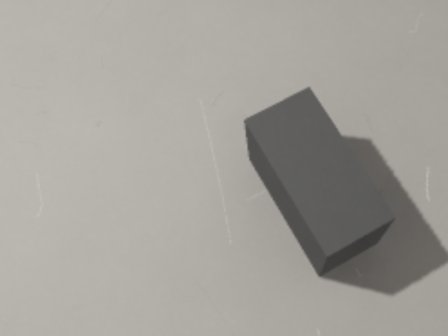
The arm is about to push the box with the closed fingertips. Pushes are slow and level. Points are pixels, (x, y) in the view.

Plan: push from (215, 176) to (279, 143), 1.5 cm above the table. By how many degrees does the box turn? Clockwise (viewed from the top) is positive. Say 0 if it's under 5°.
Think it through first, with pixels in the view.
In the view, it goes mostly right.
The center of mass is at (314, 185). Projected to the push's height, it's at (313, 192).
The push's line passes above the center of mass.
Pushing right, above the center of mass, turns it clockwise.
Answer: 33
